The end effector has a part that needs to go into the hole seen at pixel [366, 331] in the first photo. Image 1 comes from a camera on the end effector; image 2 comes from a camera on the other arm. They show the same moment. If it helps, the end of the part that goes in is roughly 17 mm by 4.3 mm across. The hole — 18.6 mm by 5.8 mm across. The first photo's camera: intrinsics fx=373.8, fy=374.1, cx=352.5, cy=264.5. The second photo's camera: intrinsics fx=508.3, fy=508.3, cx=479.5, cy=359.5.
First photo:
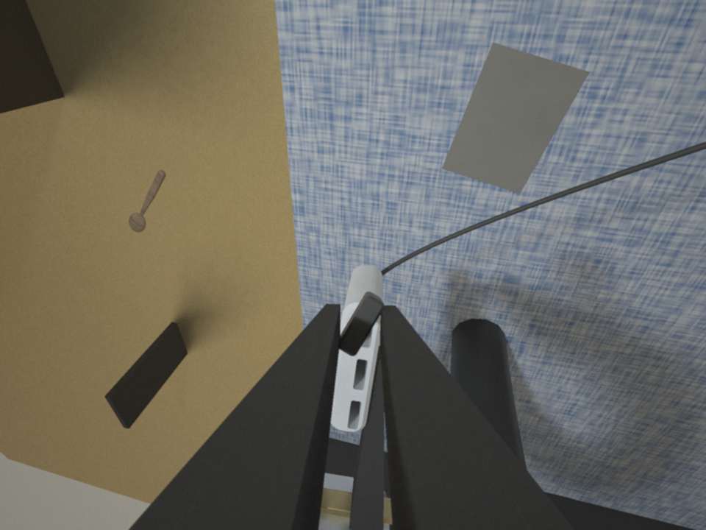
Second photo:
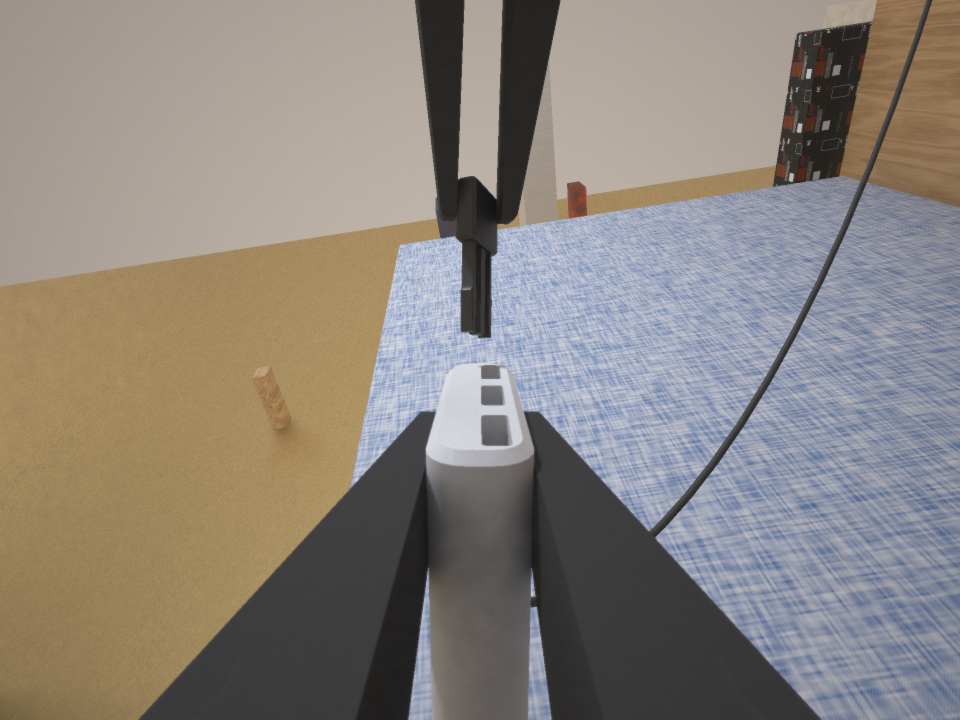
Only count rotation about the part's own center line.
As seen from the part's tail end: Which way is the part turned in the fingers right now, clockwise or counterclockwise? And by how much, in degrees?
Clockwise, 30 deg
